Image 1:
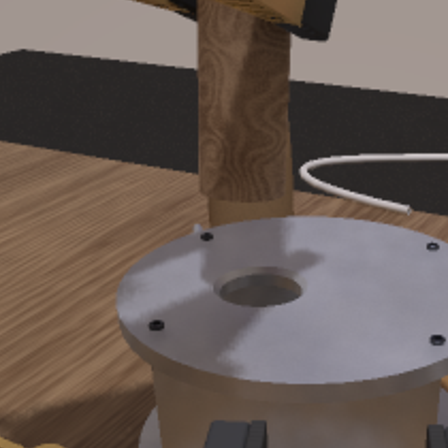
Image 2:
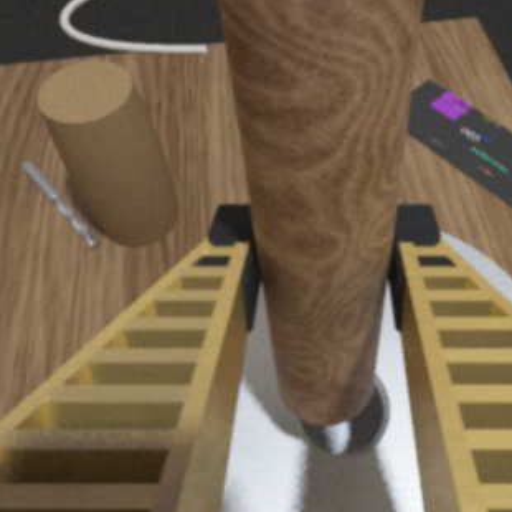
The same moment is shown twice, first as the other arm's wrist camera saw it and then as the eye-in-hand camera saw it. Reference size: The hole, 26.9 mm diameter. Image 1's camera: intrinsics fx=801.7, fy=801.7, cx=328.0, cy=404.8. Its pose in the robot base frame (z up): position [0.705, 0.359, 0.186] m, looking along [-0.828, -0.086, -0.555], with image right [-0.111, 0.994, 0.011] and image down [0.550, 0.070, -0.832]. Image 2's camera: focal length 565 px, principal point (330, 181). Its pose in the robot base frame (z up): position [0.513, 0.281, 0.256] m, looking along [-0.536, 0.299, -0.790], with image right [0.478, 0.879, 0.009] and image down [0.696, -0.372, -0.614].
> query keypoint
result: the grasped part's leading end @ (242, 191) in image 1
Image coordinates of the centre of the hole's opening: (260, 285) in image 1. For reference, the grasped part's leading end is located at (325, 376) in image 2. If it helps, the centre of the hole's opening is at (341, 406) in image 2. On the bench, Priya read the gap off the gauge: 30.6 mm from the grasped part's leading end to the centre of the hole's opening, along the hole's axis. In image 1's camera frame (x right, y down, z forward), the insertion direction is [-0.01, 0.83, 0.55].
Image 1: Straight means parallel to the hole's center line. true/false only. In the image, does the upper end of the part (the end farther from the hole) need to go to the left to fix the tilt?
true

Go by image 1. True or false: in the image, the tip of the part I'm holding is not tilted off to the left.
False

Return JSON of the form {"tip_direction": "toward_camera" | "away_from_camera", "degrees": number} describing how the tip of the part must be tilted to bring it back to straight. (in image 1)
{"tip_direction": "away_from_camera", "degrees": 5}

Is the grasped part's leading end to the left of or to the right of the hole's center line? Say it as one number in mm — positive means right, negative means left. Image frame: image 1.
-5
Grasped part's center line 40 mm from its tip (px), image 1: (244, 49)
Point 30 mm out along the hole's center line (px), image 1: (257, 195)
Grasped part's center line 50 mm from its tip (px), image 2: (324, 268)
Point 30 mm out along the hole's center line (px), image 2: (344, 373)
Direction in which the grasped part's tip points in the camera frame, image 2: [0.00, 0.70, 0.72]
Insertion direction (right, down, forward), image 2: [-0.01, 0.61, 0.79]
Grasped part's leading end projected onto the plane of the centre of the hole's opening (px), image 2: (325, 410)
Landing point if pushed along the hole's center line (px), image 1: (246, 282)
